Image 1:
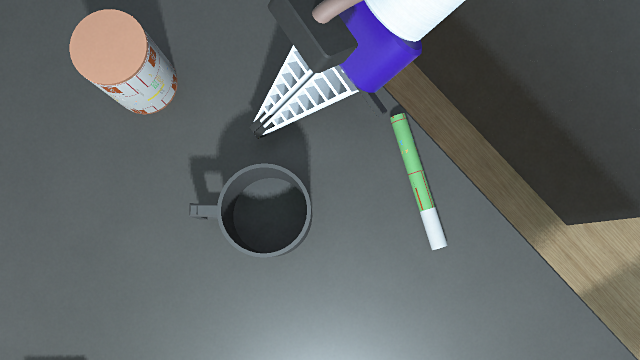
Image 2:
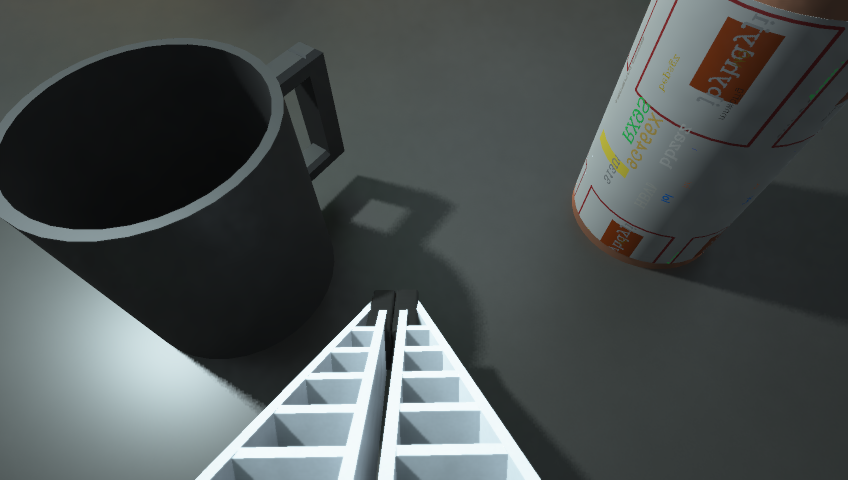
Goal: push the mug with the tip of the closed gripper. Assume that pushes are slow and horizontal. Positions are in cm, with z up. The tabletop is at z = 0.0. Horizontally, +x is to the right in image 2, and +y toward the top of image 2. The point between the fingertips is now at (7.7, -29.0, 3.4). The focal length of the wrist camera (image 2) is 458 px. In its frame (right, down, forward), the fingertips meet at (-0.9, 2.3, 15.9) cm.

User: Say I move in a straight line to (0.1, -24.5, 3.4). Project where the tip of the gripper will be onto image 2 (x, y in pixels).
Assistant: (210, 205)

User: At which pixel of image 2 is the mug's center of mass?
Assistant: (221, 212)

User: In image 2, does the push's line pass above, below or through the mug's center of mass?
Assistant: Through it

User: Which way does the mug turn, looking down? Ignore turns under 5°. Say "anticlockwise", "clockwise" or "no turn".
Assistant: no turn

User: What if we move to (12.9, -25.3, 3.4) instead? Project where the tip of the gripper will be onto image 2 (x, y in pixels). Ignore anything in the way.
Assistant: (533, 218)
